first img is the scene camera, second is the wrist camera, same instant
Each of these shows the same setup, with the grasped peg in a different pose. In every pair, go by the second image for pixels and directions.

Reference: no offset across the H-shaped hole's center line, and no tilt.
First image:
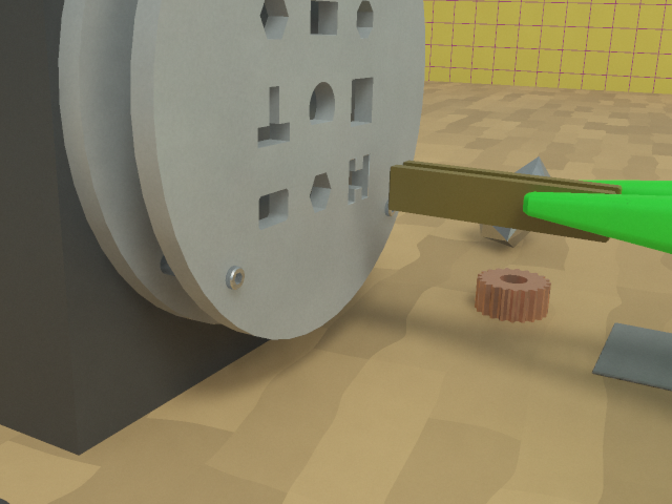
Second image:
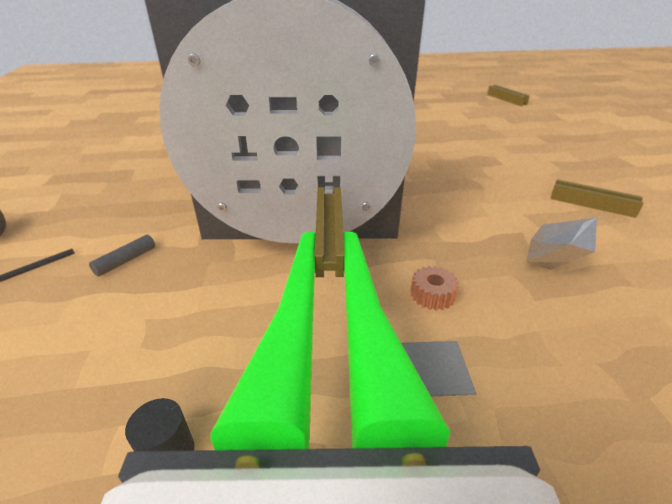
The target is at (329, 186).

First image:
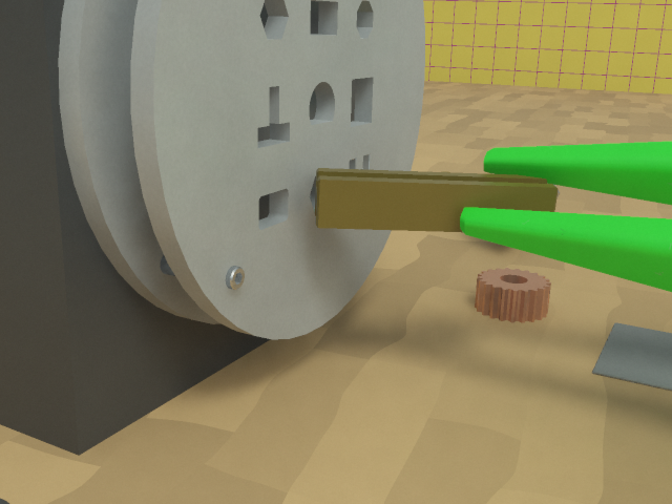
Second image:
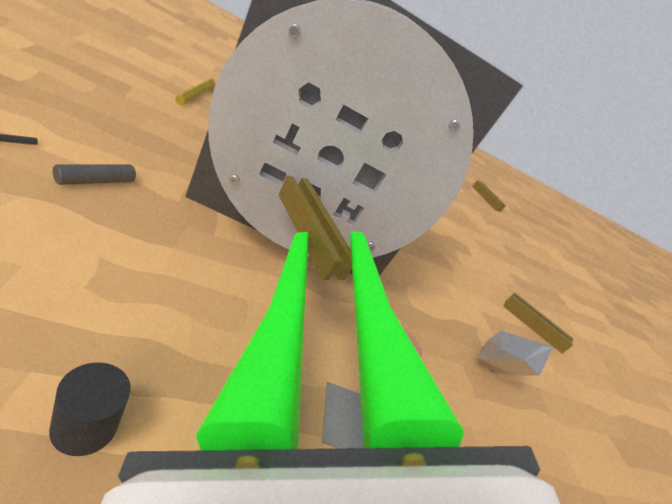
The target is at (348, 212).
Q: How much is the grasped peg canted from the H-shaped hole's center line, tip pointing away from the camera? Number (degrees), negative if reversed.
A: -11
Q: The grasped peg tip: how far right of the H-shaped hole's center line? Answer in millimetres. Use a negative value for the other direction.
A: -29.4
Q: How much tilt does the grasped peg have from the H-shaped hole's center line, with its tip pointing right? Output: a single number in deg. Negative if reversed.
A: -31
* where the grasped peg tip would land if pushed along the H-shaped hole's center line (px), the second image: (294, 182)
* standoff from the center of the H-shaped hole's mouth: 4.6 mm

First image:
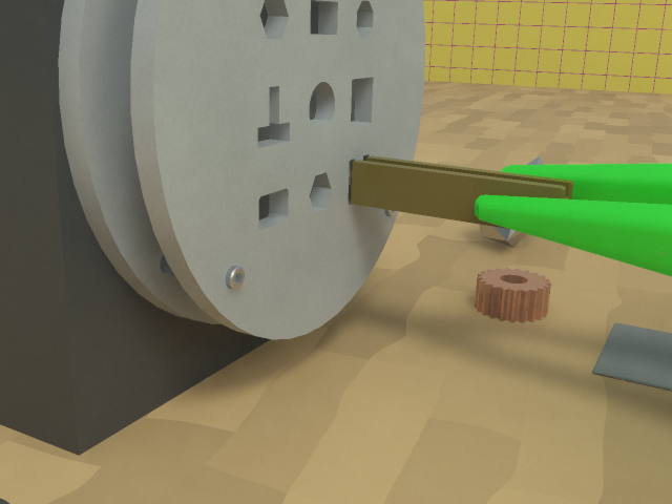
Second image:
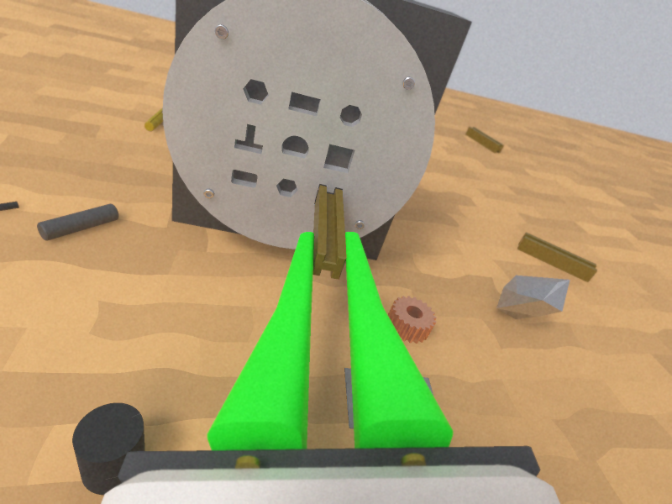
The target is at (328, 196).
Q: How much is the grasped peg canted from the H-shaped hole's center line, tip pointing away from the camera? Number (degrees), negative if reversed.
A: 0
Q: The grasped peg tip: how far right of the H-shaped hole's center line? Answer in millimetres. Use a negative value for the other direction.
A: 0.0
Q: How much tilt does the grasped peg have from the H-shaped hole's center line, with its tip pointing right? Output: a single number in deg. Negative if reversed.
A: 0
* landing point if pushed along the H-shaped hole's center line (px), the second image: (328, 196)
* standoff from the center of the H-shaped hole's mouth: 0.2 mm
